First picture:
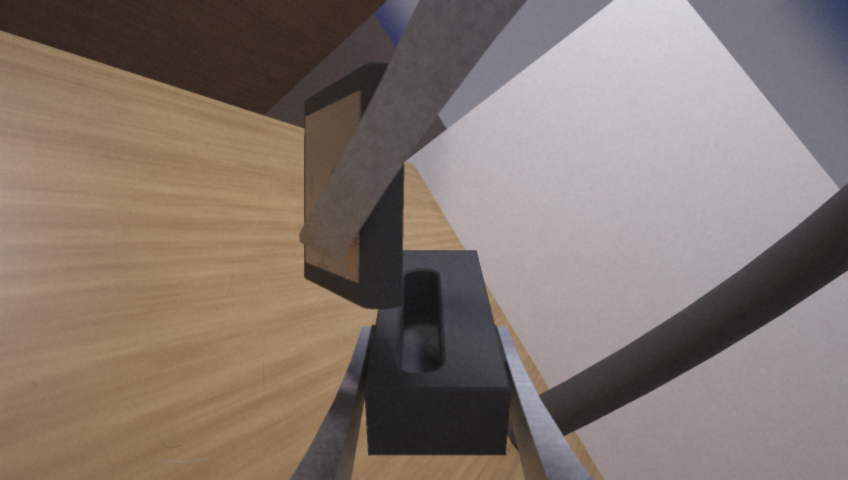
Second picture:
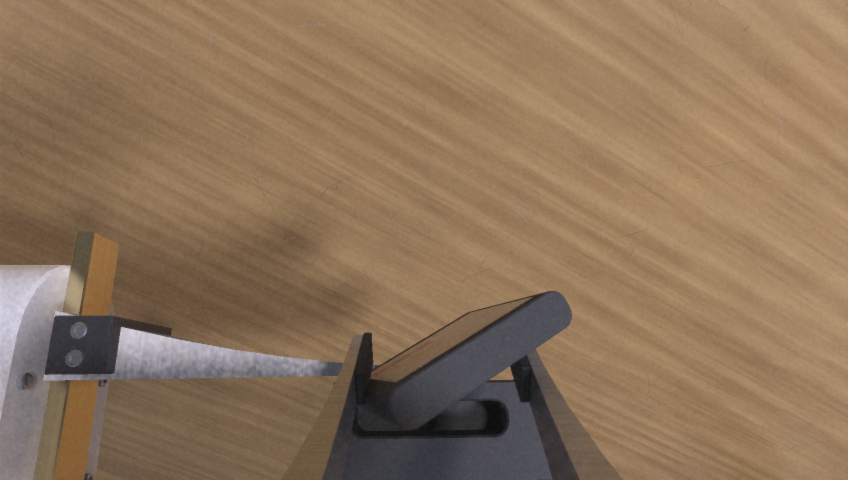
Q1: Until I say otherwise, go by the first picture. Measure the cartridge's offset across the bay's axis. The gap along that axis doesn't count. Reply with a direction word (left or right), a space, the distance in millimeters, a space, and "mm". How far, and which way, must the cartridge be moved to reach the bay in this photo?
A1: right 18.6 mm
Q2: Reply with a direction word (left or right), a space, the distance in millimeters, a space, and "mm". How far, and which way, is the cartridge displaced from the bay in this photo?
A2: left 18.6 mm
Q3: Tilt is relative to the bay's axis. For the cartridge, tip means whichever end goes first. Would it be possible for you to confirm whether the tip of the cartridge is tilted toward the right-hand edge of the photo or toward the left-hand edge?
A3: It is tilted toward the left-hand edge.
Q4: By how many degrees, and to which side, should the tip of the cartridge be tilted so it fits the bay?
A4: 3° to the right
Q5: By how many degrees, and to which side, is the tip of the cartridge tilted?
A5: 3° to the left
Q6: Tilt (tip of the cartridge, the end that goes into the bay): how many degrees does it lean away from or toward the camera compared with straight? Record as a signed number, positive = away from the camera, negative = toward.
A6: -18°
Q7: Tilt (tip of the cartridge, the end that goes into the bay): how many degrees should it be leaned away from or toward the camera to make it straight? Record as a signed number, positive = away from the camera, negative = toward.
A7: 18°
